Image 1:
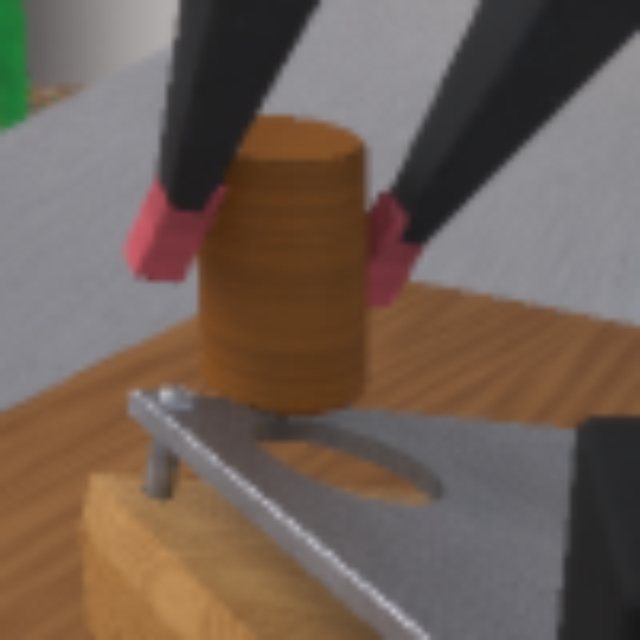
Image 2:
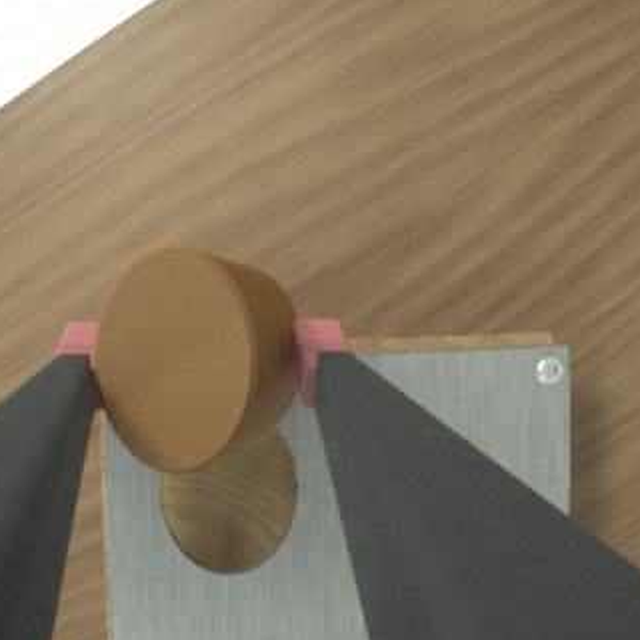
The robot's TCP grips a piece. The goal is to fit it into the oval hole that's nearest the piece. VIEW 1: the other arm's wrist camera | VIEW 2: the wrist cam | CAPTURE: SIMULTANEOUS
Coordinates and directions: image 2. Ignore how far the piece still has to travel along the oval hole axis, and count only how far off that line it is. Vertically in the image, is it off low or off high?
High

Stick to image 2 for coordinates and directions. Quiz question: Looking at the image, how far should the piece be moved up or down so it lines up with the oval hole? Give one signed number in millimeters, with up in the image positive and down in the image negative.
-27.5 mm

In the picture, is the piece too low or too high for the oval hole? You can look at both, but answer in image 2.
It's too high in the picture.

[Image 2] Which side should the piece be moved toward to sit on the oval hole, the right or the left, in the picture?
left

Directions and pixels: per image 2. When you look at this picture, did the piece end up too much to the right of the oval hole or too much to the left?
right

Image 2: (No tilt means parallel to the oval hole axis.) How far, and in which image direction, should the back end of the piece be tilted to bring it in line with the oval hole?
17° to the right

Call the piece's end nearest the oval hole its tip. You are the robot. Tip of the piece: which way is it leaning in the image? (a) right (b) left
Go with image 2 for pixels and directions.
a
